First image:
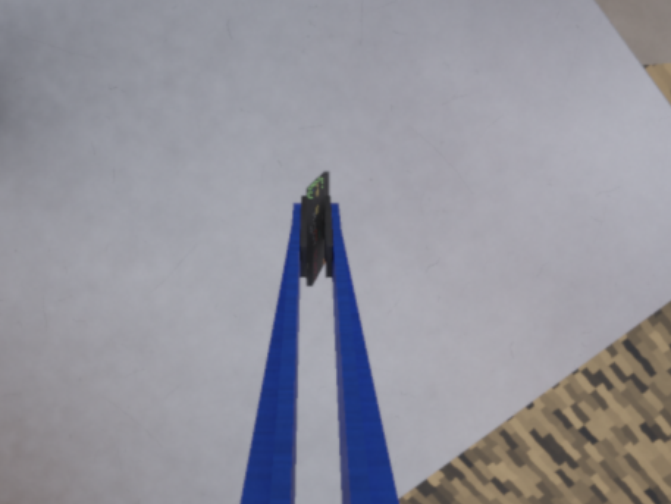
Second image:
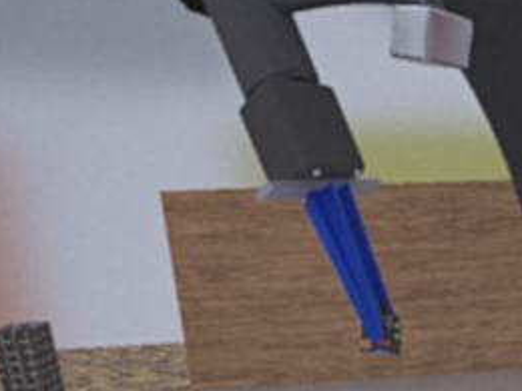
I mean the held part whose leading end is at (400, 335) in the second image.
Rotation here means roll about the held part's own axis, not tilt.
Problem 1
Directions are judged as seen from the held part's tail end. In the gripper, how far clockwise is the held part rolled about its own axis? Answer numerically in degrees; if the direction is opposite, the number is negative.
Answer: -14
